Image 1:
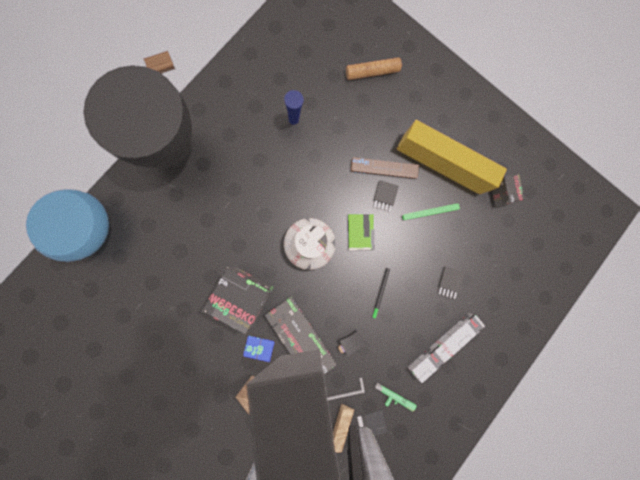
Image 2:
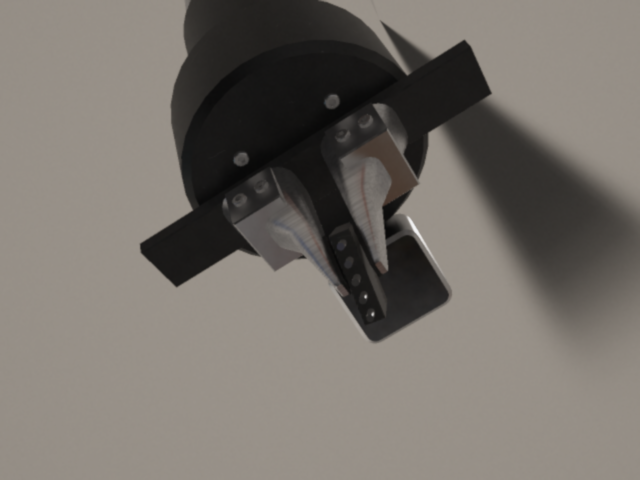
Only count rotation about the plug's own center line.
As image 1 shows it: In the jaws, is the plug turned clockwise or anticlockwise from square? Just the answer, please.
Anticlockwise
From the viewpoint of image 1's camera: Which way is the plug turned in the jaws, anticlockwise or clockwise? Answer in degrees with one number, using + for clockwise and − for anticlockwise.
-9
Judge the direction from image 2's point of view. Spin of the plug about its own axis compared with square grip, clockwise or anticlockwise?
Clockwise
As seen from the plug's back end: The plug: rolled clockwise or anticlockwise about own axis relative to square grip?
Anticlockwise
